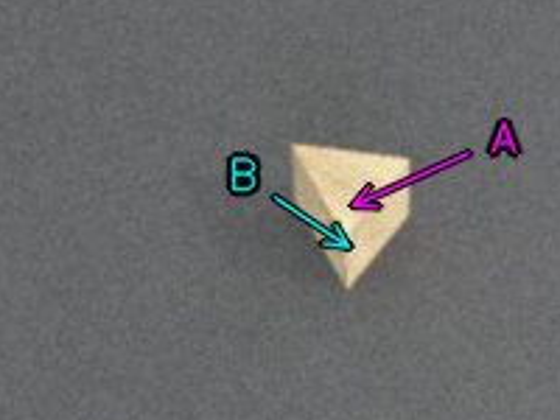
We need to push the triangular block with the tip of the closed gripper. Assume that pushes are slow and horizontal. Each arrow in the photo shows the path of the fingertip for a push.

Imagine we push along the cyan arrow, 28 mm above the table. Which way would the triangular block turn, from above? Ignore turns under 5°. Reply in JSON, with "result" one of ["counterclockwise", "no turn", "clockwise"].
{"result": "counterclockwise"}
